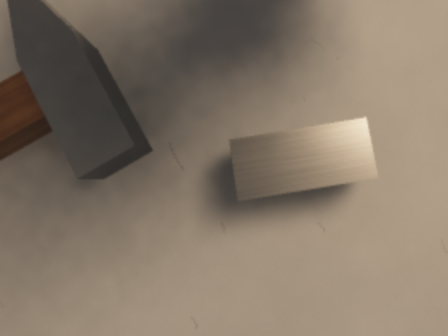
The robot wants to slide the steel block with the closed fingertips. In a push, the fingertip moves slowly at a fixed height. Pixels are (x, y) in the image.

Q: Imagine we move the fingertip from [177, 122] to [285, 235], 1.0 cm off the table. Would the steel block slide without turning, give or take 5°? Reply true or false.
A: false
